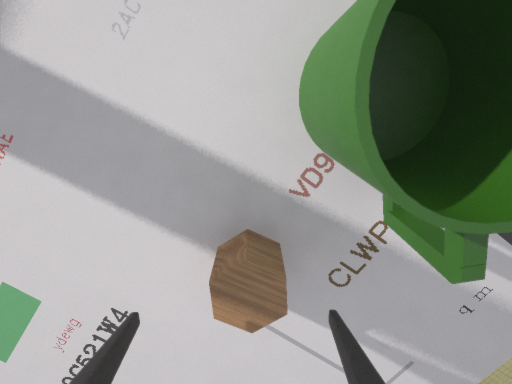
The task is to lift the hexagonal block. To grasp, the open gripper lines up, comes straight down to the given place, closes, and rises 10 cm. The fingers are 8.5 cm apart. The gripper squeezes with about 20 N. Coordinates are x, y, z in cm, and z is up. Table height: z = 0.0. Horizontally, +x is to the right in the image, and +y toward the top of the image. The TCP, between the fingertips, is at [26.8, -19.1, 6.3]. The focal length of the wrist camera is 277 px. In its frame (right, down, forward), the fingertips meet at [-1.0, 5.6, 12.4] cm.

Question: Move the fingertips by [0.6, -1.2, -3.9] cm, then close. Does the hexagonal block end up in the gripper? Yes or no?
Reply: Yes

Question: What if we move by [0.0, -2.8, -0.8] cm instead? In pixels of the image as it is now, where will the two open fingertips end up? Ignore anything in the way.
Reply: [153, 350] and [320, 348]

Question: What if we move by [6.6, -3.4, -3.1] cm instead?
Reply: [278, 326] and [421, 324]
